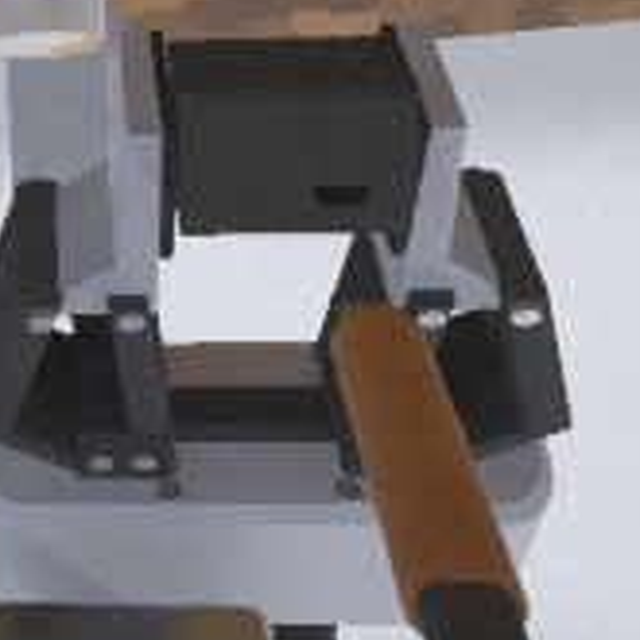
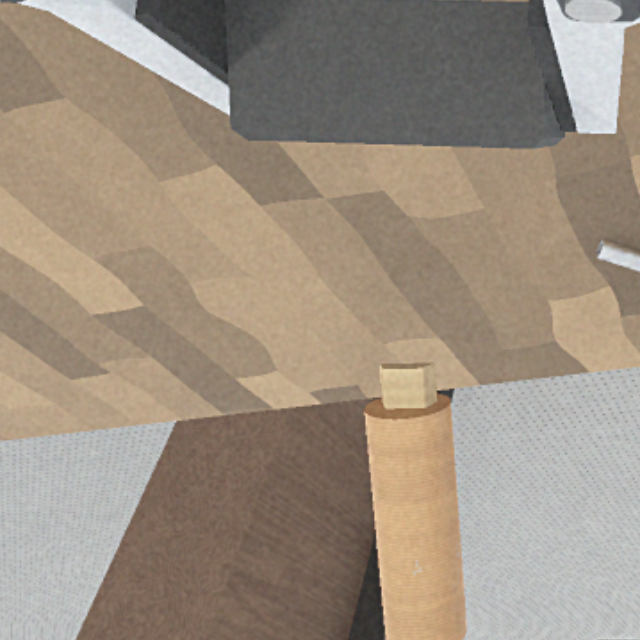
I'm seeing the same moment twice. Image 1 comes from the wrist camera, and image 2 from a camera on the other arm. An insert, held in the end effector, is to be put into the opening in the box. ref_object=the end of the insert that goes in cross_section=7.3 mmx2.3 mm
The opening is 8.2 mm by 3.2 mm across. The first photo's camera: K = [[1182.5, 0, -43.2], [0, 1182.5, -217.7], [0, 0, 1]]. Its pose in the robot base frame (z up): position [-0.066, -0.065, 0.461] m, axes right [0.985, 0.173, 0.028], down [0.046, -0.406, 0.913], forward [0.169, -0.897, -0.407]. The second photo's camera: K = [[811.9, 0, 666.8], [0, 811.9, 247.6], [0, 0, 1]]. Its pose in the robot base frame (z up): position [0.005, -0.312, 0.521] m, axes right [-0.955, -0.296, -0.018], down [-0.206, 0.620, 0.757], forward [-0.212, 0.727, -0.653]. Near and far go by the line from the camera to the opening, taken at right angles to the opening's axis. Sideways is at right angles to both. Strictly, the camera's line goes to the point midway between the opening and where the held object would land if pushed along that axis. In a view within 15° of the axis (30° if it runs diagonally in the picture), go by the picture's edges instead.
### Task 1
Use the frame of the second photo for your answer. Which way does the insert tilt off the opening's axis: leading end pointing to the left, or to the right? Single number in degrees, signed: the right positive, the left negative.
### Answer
-4
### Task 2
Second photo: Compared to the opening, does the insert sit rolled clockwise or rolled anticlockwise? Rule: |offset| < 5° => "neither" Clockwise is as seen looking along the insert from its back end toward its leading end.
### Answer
neither
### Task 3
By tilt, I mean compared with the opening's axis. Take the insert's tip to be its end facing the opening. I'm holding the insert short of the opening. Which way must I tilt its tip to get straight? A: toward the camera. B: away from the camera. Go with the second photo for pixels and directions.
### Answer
B
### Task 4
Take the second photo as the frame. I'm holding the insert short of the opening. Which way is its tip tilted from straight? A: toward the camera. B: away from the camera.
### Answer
A
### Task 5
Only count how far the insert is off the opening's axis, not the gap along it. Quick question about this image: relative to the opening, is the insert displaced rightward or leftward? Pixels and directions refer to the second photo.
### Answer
It's displaced rightward.
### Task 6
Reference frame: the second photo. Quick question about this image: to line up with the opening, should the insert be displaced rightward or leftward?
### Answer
It should be displaced leftward.
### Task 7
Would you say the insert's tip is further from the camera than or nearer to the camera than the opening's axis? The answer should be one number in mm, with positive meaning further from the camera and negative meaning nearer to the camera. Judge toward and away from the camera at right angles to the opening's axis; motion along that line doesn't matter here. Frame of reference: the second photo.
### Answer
3.3
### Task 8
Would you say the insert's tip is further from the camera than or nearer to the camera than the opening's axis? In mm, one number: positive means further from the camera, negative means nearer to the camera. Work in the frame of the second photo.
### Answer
3.3
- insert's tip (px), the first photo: (368, 312)
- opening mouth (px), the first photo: (343, 196)
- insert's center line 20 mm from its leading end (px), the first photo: (409, 439)
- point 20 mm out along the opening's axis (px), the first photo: (381, 291)
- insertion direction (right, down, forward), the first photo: [0.06, -0.30, 0.95]
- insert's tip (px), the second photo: (404, 366)
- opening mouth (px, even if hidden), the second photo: (352, 142)
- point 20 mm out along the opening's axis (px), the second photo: (356, 304)
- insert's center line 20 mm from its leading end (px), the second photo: (416, 505)
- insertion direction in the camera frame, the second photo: [0.03, -0.99, -0.14]
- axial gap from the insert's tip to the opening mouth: 29.2 mm
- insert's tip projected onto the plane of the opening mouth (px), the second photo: (401, 142)
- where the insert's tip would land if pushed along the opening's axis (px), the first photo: (313, 168)
